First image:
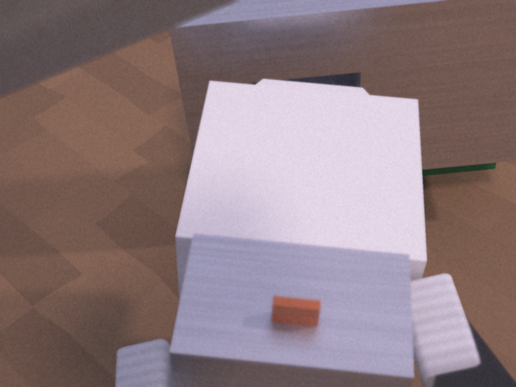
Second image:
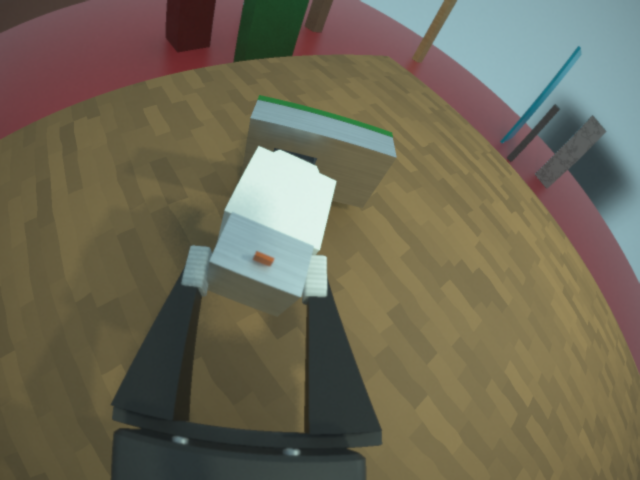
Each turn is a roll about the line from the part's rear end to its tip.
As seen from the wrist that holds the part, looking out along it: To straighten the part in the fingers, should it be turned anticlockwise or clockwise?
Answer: anticlockwise
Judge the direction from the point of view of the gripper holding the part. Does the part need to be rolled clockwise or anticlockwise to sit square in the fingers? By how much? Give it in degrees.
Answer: 15.7° anticlockwise
